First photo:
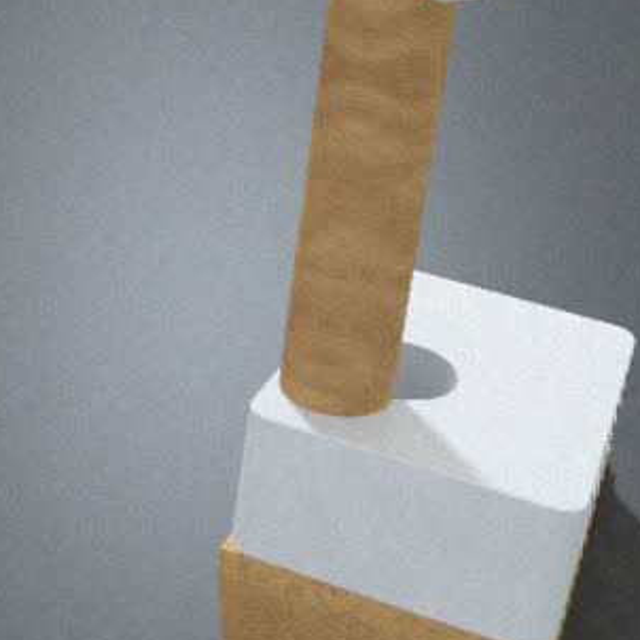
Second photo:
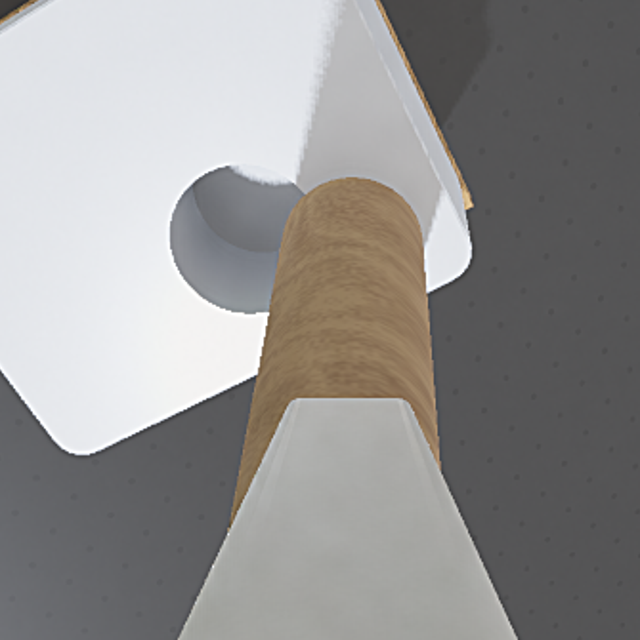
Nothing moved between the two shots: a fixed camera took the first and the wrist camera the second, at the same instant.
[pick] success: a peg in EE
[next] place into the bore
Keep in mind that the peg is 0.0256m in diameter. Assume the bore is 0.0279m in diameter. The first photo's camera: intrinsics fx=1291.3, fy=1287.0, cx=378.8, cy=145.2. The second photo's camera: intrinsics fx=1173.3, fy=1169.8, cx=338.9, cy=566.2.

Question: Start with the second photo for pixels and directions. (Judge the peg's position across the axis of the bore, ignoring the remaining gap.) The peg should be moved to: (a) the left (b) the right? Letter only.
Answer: a
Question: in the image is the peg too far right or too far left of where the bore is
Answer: too far right
